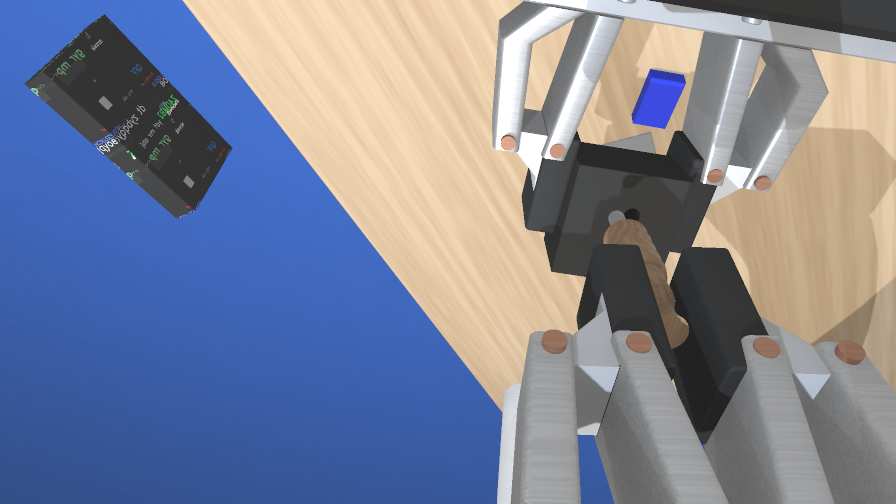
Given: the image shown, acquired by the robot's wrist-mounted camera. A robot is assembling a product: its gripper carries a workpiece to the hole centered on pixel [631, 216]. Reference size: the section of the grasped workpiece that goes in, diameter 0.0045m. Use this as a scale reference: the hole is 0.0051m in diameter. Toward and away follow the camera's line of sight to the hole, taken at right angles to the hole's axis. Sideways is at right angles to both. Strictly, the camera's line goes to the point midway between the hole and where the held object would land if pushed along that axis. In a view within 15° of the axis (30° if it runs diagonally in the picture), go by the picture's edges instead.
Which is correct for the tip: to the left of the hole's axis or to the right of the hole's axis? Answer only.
Left
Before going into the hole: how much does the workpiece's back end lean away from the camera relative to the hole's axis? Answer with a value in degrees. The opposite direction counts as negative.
-1
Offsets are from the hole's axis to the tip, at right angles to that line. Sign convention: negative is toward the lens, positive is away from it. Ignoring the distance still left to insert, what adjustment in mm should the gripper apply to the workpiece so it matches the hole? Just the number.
8.3
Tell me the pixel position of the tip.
(616, 217)
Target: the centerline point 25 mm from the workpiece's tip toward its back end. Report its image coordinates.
(634, 258)
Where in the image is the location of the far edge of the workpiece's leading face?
(619, 223)
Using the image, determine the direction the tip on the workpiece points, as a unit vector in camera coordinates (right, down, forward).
[0.06, -0.46, 0.89]
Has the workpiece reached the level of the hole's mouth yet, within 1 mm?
No
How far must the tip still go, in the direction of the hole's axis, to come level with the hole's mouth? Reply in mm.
12.1 mm
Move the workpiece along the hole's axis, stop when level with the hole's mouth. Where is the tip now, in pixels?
(607, 201)
